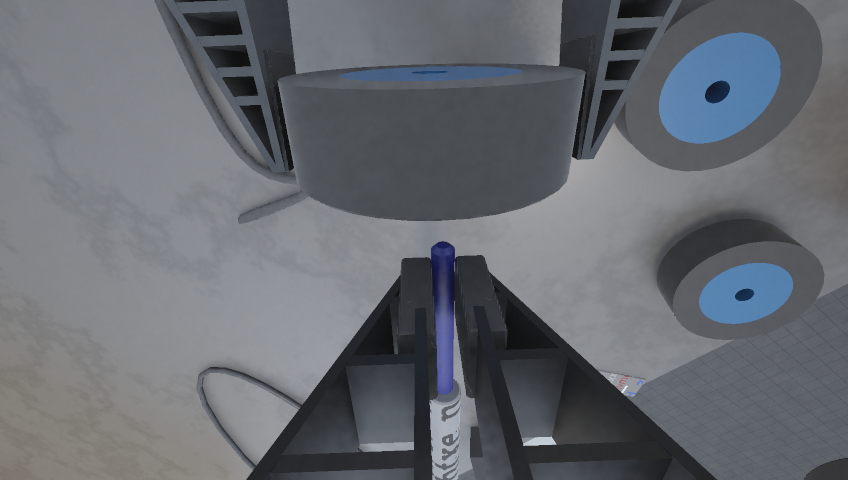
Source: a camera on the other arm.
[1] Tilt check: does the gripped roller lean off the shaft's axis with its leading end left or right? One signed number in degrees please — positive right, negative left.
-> 0
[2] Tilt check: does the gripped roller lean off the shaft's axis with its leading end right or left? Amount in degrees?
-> 0 deg
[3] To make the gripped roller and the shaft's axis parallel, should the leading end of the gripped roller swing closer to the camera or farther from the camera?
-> Farther
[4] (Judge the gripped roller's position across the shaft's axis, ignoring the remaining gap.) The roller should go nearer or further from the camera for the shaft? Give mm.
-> Further, 2.4 mm.
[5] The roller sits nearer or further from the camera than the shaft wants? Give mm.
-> Nearer, 2.4 mm.
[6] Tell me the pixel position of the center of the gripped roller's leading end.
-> (431, 166)
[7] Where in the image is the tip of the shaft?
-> (442, 244)
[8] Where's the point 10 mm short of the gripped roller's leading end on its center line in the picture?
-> (430, 121)
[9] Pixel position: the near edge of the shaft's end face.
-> (442, 248)
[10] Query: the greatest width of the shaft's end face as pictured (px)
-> 14
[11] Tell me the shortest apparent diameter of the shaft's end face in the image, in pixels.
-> 7
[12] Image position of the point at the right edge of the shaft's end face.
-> (449, 244)
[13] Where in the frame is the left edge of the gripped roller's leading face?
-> (304, 168)
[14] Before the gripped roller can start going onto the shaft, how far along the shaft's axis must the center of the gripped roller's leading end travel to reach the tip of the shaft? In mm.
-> 22.3 mm
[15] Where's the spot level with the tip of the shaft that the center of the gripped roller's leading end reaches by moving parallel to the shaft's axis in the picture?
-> (433, 250)
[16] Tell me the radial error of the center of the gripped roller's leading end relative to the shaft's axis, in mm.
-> 3.5
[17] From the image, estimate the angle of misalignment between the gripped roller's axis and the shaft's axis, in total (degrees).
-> 3
